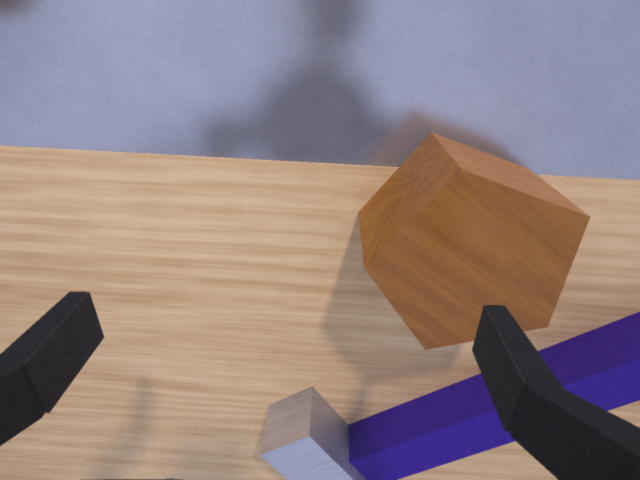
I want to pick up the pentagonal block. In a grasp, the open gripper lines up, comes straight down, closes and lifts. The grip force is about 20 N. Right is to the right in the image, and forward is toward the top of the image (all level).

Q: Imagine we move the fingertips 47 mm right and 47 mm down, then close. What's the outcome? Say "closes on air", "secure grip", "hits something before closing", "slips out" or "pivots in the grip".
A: secure grip

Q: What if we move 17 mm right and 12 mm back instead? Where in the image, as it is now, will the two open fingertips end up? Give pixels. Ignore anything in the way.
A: [175, 353] and [537, 367]

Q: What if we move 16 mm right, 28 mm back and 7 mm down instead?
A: [189, 379] and [507, 391]

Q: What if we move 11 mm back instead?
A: [109, 350] and [468, 363]
